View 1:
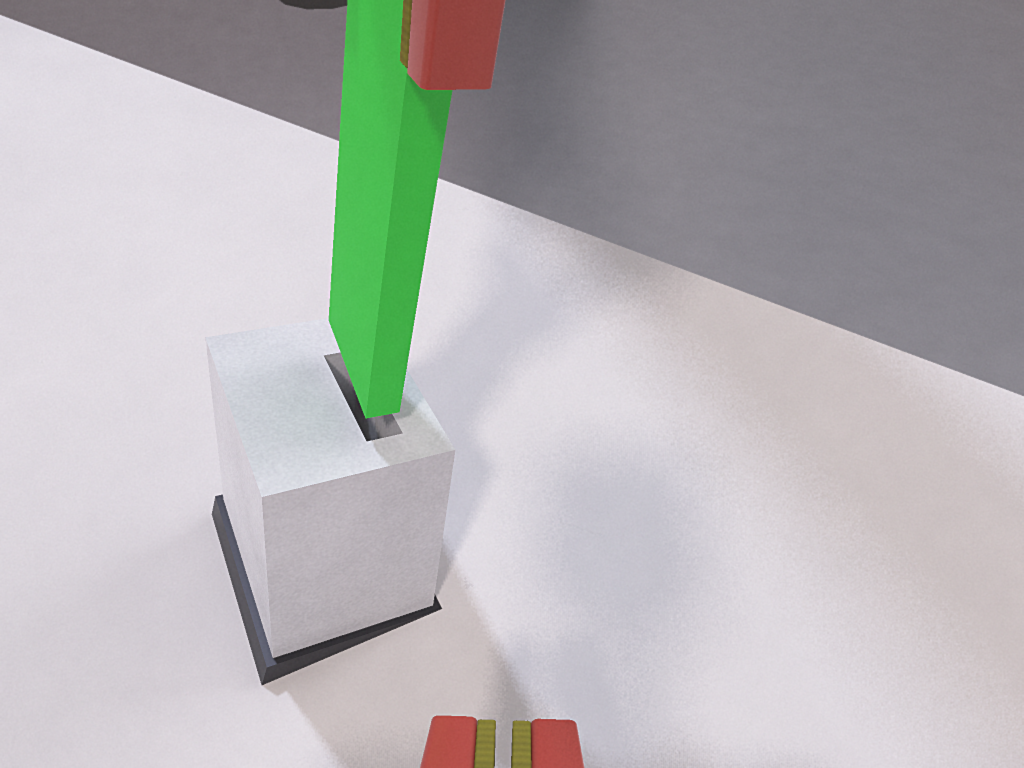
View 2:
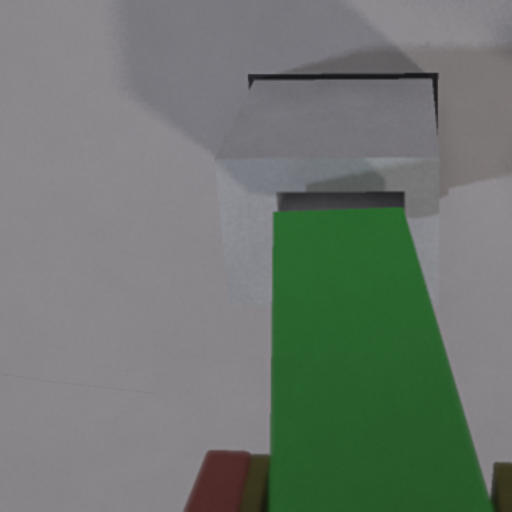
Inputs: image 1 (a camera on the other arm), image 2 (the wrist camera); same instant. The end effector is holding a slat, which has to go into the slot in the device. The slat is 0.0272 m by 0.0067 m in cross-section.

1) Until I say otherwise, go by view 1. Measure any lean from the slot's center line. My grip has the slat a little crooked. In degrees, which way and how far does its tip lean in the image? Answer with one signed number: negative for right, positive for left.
3°

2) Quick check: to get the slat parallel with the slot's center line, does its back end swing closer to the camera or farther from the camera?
Farther

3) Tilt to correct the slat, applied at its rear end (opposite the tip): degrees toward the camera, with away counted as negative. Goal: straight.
-8°

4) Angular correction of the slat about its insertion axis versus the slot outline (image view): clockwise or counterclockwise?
counterclockwise

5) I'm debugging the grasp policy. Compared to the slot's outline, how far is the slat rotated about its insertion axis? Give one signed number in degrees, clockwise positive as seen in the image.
2°

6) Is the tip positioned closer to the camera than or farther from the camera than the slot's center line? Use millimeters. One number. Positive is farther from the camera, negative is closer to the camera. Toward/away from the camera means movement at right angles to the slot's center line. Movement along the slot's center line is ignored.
0.0
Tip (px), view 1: (362, 365)
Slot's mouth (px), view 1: (361, 392)
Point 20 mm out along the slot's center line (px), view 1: (364, 313)
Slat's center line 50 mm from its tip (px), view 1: (385, 146)
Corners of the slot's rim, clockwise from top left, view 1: (323, 355), (356, 349), (402, 433), (366, 441)
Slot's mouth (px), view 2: (341, 207)
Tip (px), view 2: (338, 223)
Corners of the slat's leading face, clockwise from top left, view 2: (272, 211), (403, 206), (402, 234), (273, 239)
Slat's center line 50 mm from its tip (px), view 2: (360, 380)
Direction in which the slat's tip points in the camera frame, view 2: [-0.12, -0.37, 0.92]
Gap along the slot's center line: 7.2 mm
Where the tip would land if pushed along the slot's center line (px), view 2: (340, 207)
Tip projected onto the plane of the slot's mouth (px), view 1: (361, 392)
